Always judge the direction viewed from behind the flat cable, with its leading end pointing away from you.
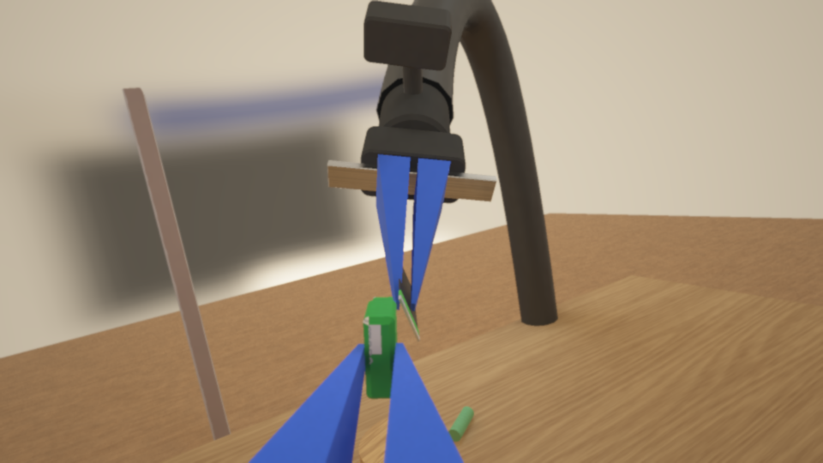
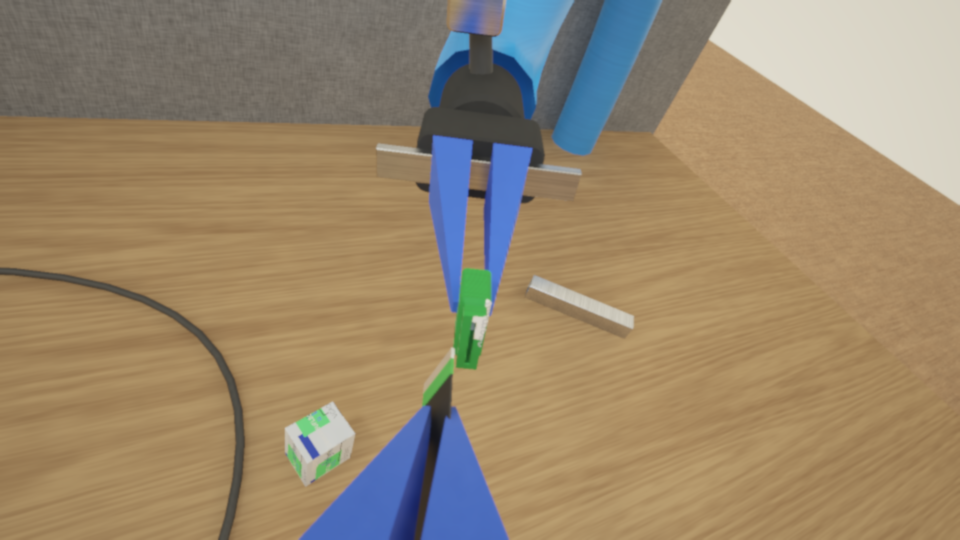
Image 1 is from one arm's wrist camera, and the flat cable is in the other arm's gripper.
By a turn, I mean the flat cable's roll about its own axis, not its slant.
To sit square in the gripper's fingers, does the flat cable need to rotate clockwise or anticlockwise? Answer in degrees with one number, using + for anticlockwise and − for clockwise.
28
